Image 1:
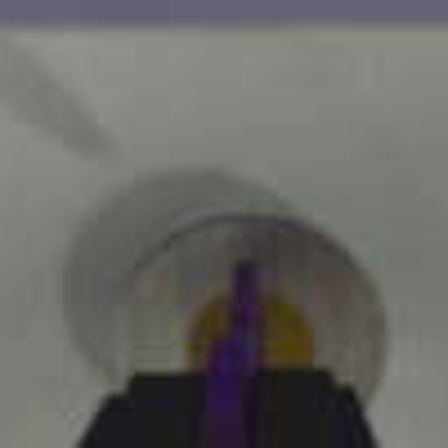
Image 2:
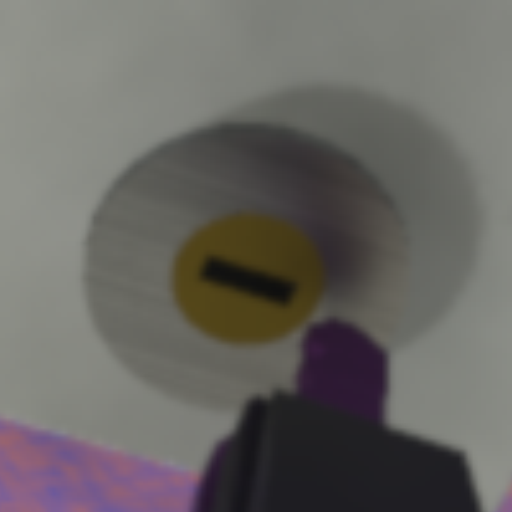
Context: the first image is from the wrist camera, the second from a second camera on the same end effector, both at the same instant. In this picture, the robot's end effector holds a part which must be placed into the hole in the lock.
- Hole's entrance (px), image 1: (251, 348)
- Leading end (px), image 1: (249, 284)
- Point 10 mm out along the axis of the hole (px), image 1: (247, 388)
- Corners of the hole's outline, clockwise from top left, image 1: (237, 311), (263, 310), (265, 384), (239, 384)
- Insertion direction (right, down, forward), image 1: [0.00, -0.39, 0.92]
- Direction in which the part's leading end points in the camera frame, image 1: [0.00, -0.49, 0.87]
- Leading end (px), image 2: (341, 331)
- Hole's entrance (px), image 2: (248, 280)
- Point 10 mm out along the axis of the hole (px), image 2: (250, 336)
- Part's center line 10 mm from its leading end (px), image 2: (337, 386)
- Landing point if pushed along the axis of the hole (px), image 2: (339, 311)
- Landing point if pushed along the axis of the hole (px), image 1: (250, 271)
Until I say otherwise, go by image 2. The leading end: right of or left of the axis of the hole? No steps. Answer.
Right
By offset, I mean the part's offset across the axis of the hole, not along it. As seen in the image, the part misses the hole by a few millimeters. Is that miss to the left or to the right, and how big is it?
To the right, 8.6 mm
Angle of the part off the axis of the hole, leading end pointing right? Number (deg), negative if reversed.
6
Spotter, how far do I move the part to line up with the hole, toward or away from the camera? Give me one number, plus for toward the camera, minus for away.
+4.4 mm
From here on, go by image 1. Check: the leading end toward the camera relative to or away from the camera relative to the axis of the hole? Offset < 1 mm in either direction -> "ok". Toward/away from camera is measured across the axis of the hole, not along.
Toward
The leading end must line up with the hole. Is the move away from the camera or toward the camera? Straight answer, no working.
Away
